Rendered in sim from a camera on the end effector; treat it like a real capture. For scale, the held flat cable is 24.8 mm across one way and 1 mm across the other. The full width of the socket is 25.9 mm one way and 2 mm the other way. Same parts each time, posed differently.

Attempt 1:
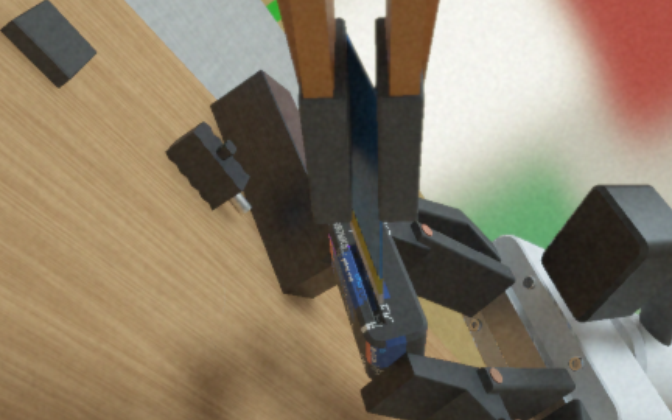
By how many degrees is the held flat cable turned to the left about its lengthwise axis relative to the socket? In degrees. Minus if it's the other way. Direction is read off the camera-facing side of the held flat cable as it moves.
0
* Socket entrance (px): (366, 282)
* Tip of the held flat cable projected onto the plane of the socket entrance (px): (366, 282)

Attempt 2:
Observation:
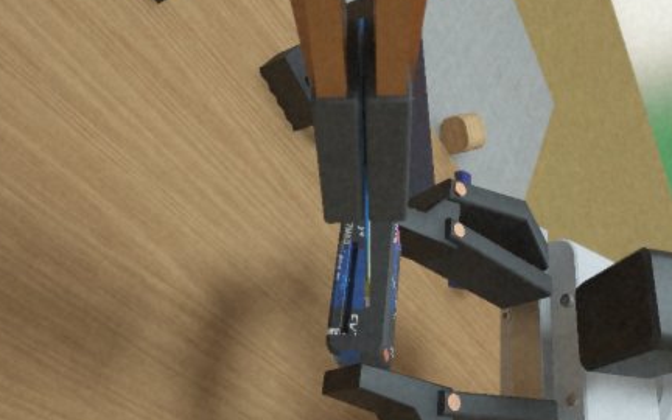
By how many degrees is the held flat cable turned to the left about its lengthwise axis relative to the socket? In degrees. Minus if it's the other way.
-6
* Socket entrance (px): (349, 286)
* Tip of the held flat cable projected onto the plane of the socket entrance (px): (373, 285)

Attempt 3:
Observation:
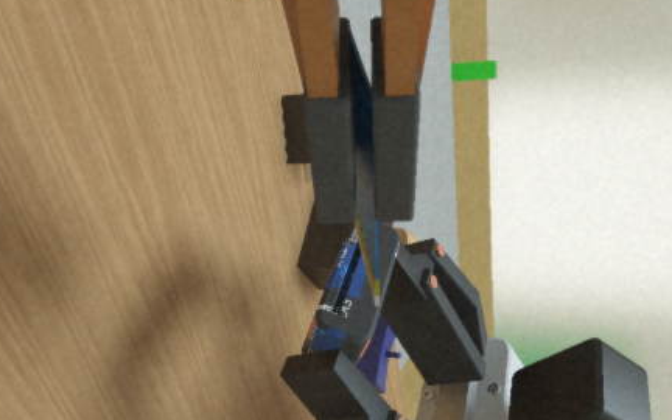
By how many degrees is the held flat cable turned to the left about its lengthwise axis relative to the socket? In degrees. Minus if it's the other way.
-27
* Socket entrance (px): (348, 275)
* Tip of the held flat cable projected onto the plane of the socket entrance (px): (348, 302)

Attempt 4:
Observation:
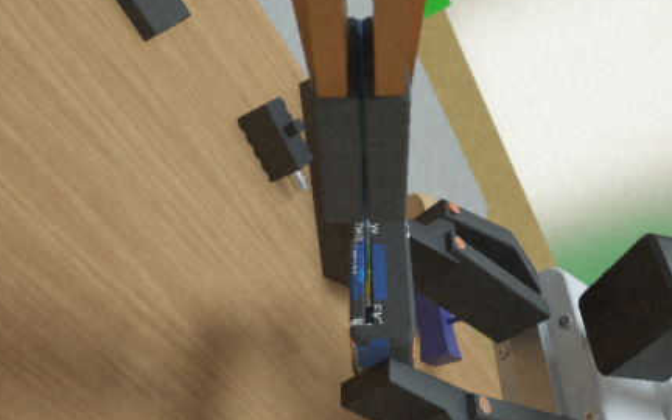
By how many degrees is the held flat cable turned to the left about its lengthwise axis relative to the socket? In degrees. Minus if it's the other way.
0
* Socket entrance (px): (368, 278)
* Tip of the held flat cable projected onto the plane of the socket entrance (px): (368, 278)

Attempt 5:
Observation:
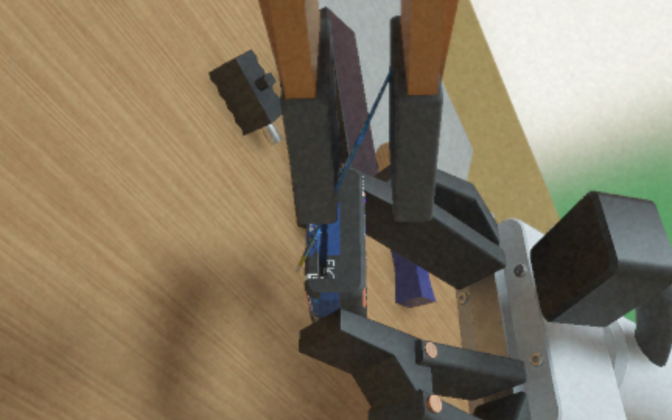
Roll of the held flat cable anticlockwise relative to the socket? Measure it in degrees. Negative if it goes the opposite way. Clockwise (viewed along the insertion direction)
-20
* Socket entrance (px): (323, 235)
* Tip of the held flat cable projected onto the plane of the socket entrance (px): (319, 253)
